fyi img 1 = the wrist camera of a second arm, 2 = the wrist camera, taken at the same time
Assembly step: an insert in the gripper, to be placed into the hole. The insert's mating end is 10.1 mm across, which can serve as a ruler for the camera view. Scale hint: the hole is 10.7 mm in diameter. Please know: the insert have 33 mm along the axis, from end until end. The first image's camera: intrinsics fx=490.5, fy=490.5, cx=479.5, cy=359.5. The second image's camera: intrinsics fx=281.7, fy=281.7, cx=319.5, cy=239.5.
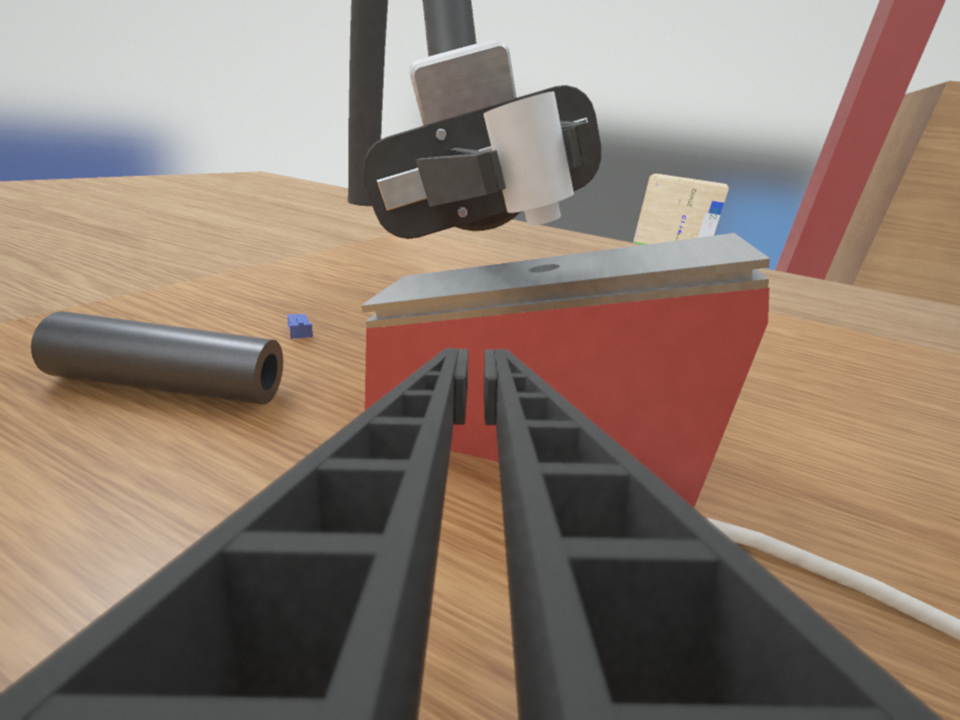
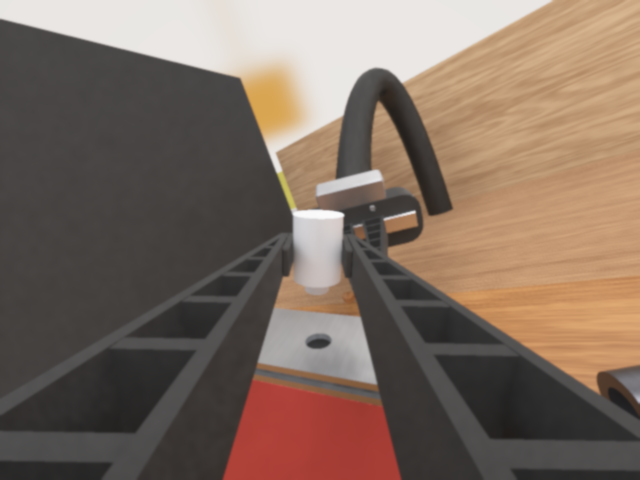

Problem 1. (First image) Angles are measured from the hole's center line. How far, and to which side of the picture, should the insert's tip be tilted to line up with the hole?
5.3° to the left
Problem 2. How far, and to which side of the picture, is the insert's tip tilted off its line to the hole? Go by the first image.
5.3° to the right
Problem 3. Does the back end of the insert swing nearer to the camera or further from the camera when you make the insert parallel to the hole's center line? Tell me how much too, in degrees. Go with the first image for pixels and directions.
1.4° further
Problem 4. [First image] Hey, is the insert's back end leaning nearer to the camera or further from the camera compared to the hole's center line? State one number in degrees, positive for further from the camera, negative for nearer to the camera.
-1.4
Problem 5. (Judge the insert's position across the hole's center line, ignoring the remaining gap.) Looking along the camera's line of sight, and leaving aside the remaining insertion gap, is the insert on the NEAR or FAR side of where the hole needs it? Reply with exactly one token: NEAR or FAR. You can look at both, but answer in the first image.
NEAR
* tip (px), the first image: (544, 220)
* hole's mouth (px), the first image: (543, 268)
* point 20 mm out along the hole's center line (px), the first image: (536, 206)
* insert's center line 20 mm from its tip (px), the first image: (528, 151)
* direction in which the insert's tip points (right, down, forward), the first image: [0.27, 0.89, 0.37]
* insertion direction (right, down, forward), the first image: [0.17, 0.91, 0.37]
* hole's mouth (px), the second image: (318, 340)
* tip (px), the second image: (316, 290)
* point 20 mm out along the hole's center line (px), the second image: (314, 294)
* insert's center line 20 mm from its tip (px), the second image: (317, 244)
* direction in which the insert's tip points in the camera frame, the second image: [-0.02, 0.97, 0.24]
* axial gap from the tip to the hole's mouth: 16.7 mm
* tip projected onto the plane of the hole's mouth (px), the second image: (319, 325)
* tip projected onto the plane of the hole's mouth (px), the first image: (550, 275)
